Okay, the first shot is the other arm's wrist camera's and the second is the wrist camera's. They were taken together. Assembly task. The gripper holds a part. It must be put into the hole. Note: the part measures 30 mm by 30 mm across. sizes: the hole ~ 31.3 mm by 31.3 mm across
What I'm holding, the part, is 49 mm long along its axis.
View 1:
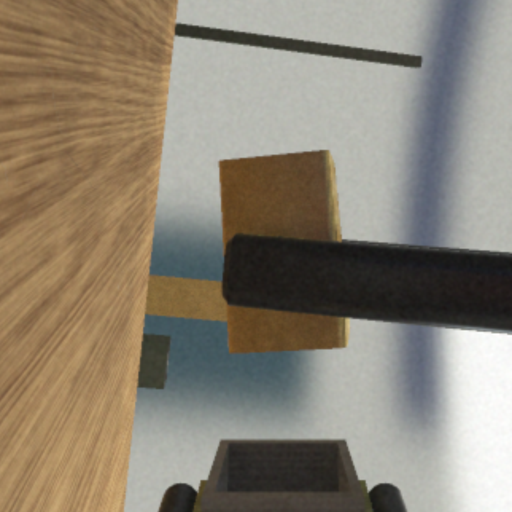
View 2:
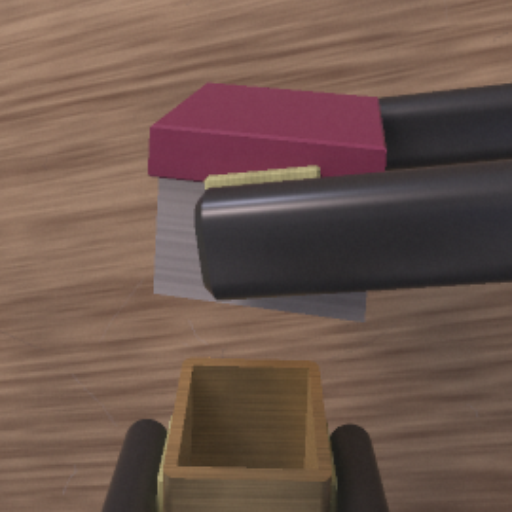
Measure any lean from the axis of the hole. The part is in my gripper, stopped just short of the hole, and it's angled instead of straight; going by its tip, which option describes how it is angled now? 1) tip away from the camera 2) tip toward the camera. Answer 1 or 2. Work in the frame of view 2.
2

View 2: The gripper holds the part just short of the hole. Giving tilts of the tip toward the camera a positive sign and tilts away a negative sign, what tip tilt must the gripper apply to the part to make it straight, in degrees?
-4.2°

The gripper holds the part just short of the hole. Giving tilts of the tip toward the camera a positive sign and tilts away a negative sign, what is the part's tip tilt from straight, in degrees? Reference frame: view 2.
+4.2°

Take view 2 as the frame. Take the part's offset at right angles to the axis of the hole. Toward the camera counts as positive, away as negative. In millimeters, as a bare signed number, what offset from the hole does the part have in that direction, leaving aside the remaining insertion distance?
2.7

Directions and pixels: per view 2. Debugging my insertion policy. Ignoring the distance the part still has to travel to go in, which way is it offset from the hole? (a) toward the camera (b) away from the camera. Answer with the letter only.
a

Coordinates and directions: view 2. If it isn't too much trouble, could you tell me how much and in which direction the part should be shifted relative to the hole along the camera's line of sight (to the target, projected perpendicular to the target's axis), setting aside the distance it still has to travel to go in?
2.7 mm away from the camera

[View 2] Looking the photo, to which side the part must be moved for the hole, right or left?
Right

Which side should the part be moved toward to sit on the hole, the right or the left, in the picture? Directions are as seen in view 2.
right
